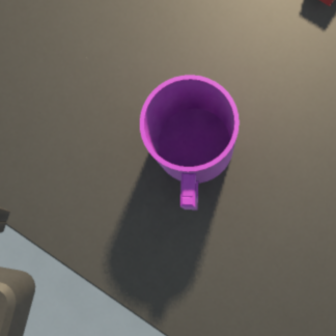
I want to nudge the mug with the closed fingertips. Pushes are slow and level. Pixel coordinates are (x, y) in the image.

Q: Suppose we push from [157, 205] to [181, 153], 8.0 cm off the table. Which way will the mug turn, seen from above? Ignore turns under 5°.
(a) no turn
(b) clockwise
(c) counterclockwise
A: a

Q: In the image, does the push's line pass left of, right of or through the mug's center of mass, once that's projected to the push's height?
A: Through it

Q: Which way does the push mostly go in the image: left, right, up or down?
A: up
